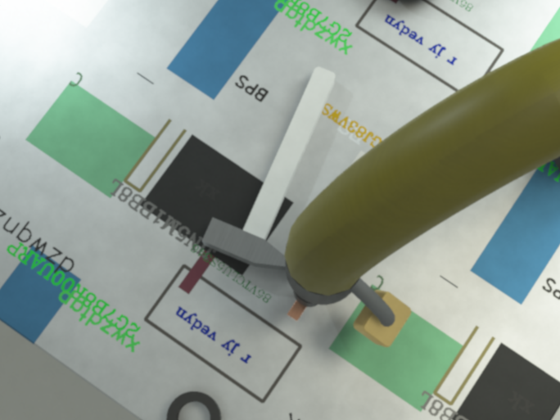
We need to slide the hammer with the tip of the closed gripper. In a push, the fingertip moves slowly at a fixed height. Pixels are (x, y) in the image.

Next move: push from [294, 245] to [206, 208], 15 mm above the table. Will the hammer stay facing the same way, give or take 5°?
No
